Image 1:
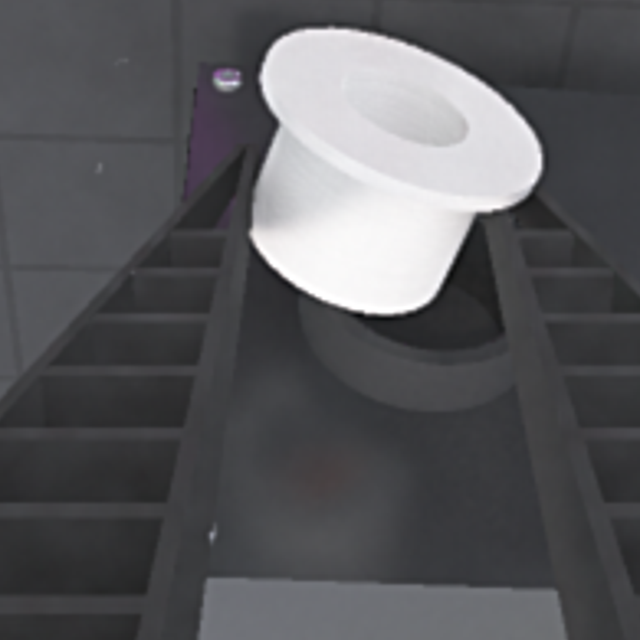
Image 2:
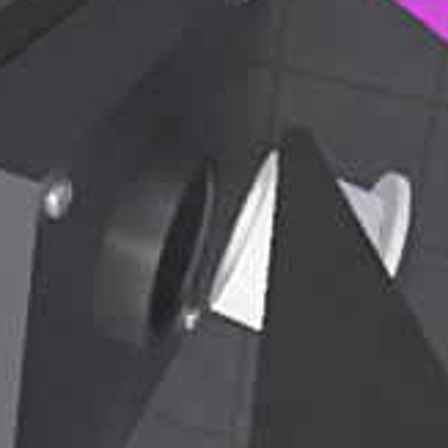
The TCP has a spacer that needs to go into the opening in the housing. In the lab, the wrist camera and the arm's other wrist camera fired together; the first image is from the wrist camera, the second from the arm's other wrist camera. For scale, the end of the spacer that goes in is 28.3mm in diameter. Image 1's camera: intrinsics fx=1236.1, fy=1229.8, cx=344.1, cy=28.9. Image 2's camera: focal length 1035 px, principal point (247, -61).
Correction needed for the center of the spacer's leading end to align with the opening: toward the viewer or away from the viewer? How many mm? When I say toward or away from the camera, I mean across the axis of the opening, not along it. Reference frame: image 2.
15 mm away
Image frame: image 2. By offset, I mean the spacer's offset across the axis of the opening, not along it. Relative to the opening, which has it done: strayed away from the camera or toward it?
toward
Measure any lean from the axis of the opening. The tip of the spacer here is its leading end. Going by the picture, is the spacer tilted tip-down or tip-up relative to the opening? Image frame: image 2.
tip-up
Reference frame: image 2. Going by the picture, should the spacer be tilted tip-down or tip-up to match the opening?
tip-down
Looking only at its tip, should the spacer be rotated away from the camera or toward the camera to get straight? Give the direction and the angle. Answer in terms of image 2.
Away from the camera, 16°
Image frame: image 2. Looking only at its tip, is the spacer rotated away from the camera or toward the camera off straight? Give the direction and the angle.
Toward the camera, 16°
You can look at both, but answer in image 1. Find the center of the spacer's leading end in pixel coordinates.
(344, 241)
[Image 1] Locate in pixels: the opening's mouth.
(428, 266)
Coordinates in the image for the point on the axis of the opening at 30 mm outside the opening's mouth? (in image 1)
(464, 111)
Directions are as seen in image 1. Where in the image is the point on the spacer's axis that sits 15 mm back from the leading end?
(384, 153)
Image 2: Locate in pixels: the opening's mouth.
(184, 249)
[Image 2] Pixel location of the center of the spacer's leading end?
(243, 227)
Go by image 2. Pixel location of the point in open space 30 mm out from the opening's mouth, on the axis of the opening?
(338, 301)
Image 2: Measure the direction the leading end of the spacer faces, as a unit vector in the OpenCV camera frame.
[-0.91, -0.41, 0.00]
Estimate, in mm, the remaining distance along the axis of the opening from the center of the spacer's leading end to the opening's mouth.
12 mm
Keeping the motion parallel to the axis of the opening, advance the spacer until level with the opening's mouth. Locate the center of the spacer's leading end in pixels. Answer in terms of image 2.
(180, 207)
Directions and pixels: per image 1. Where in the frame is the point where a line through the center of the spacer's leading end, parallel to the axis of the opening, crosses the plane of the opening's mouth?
(334, 300)
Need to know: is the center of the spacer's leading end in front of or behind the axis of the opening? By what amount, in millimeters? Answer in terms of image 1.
10 mm in front
